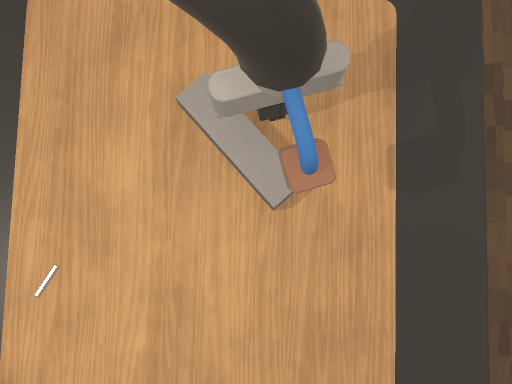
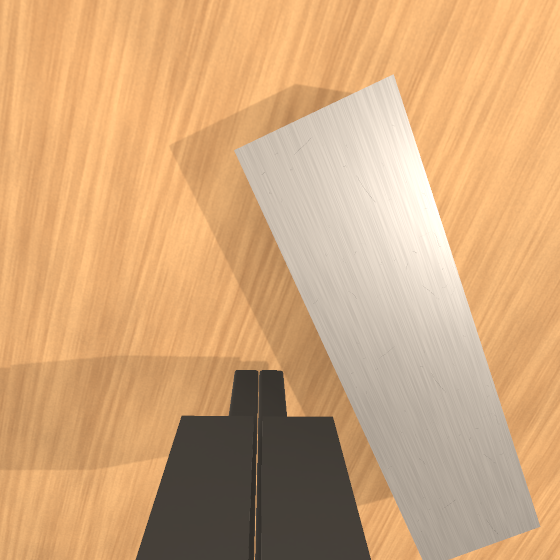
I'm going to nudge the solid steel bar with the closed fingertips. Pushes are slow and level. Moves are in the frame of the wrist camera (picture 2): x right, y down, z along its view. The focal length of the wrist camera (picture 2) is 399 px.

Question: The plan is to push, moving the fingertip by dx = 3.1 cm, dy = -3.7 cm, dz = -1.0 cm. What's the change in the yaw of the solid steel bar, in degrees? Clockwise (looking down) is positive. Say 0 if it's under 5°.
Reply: 21

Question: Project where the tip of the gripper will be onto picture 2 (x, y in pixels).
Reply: [357, 282]
